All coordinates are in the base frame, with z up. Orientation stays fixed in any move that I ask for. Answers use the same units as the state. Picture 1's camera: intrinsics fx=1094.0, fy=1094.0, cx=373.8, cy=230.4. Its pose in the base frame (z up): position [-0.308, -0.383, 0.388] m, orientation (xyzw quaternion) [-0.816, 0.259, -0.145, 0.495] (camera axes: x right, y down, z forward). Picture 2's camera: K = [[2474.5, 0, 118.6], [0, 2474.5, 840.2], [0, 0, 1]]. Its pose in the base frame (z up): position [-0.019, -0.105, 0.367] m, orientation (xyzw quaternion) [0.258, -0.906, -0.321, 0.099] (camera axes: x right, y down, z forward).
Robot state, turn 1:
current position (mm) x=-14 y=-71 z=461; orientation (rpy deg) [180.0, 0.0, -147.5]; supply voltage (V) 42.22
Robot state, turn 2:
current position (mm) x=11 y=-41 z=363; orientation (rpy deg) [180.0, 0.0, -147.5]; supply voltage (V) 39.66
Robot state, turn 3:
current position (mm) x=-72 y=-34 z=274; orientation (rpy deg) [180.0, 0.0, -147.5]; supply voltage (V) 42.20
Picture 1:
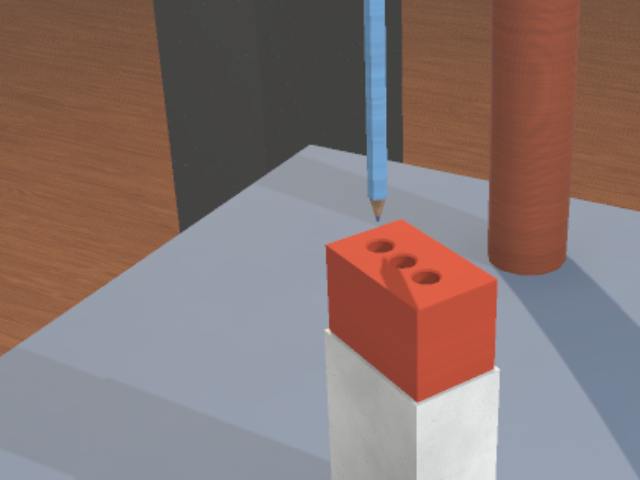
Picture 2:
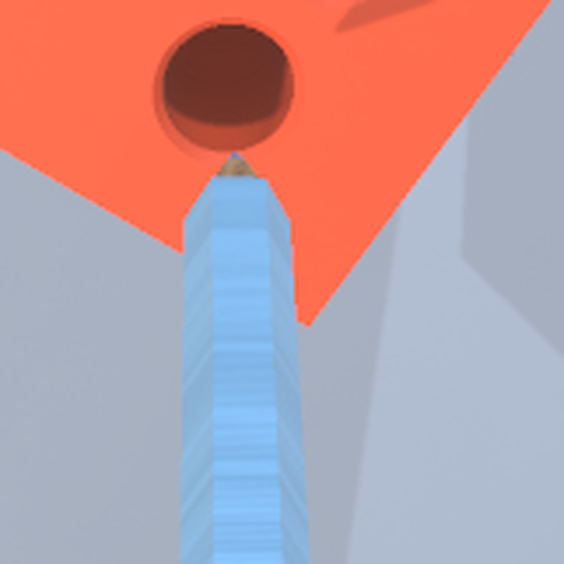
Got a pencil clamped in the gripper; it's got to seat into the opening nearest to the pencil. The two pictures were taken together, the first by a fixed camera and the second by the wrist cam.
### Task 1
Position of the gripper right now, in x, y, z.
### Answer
x=-72 y=-34 z=274
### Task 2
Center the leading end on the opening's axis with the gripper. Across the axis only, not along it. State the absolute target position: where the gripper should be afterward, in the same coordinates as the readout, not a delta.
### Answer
x=-72 y=-35 z=274
